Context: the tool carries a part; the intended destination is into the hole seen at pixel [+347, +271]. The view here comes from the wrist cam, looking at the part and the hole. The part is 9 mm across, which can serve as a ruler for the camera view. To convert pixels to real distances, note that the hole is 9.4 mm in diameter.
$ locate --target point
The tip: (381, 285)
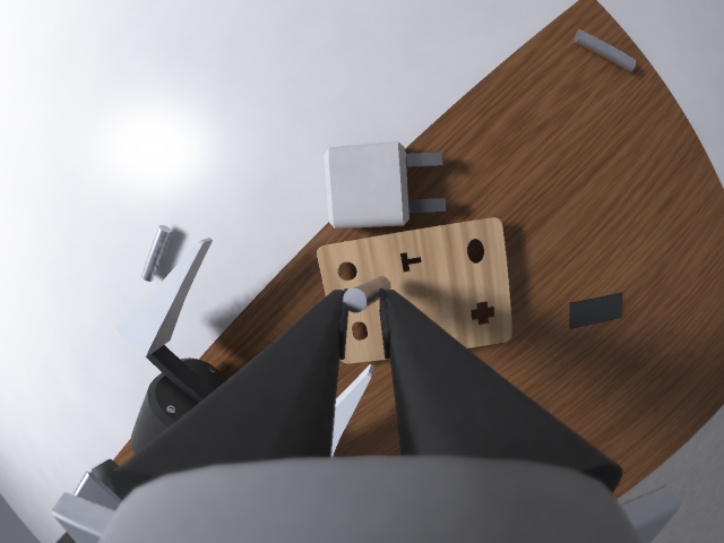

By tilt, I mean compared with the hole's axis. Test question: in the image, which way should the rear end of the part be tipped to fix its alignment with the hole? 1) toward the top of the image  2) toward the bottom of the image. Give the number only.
2
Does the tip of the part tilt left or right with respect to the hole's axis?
Right
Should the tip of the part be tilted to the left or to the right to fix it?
The tip should be tilted to the left.
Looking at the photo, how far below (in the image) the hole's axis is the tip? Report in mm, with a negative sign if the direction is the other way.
3.5
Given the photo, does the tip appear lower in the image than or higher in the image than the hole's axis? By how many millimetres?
3.5 mm lower
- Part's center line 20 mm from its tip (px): (369, 292)
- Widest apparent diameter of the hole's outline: 19 px
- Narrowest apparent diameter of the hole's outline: 18 px
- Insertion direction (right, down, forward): [0.15, -0.22, 0.96]
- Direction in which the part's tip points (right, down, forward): [0.31, -0.11, 0.94]
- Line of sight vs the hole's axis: 16 degrees
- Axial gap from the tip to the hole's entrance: 12.1 mm
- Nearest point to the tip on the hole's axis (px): (343, 277)
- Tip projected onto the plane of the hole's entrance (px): (383, 279)
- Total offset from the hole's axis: 18.3 mm
